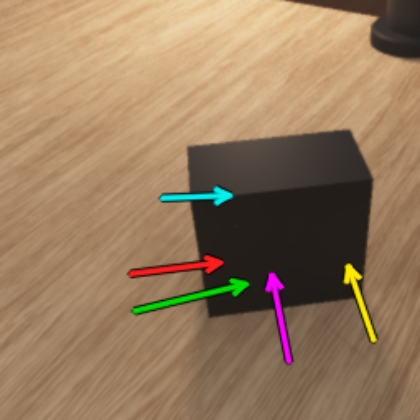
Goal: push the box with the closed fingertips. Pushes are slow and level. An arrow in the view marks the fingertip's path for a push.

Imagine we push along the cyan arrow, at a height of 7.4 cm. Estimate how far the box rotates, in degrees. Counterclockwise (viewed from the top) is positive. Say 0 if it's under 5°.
0
